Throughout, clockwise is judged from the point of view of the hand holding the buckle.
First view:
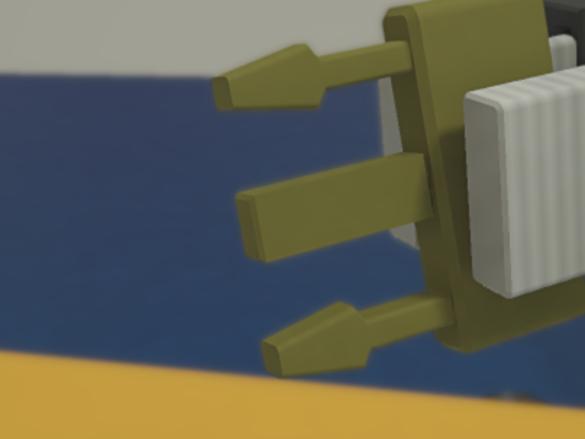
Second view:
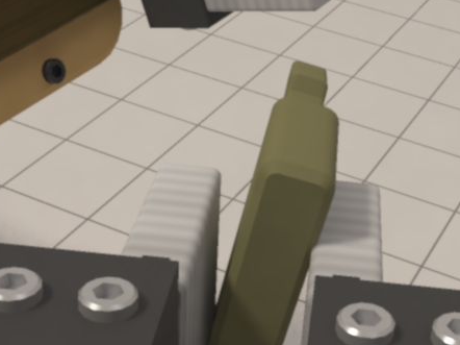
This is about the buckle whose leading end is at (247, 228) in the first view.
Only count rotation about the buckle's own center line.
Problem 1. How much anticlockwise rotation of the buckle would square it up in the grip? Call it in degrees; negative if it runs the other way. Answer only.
11
